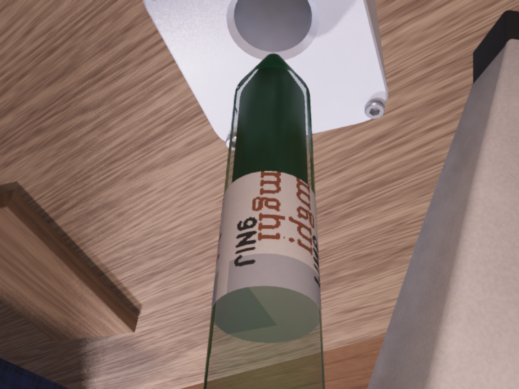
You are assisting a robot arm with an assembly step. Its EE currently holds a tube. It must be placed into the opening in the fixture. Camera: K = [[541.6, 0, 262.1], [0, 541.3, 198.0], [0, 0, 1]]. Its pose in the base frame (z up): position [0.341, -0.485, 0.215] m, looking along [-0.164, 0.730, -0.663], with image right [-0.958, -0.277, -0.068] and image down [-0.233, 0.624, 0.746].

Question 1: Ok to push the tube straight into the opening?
No. Tilt the tube's tail end 2.1 degrees left, pivoting on its tip. Shift the tube 0.14 cm left and 0.96 cm closer to the camera. Then slide it straight in.
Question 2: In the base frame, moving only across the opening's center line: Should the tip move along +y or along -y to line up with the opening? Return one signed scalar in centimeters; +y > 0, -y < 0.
-0.91
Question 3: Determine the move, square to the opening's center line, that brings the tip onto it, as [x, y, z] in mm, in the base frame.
[3.3, -9.1, 0.0]
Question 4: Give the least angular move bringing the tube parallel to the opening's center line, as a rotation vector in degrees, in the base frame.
[-2, 2, 0]
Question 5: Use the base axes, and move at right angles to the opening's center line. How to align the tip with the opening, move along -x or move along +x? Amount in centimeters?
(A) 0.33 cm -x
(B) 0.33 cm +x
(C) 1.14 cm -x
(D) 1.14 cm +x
B
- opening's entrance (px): (272, 21)
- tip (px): (273, 61)
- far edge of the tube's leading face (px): (272, 68)
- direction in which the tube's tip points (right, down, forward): [0.03, -0.74, 0.68]
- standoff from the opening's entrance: 0.55 cm
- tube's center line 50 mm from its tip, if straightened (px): (261, 183)
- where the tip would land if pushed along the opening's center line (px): (274, 50)
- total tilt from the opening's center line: 2.4 degrees
